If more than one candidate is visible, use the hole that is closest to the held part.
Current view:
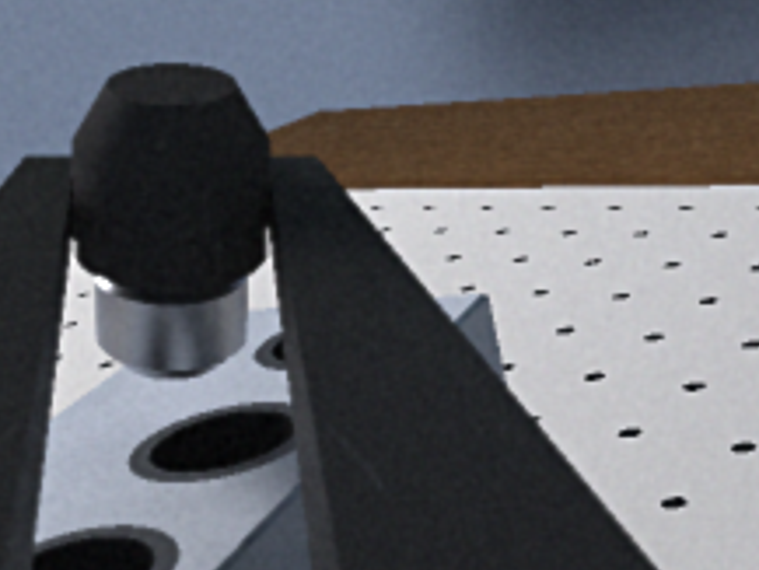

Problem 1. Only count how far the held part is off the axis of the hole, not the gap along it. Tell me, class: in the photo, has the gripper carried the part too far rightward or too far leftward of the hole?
It has carried it too far leftward.

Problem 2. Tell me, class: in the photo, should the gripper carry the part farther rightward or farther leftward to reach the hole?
It should carry it farther rightward.

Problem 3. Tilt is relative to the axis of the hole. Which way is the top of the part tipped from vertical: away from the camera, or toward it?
toward

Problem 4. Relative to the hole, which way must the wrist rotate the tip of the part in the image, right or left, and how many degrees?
Right, 12 degrees

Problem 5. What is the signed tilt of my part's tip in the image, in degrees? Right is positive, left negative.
-12°

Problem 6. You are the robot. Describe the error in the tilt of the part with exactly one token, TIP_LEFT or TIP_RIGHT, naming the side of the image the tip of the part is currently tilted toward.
TIP_LEFT
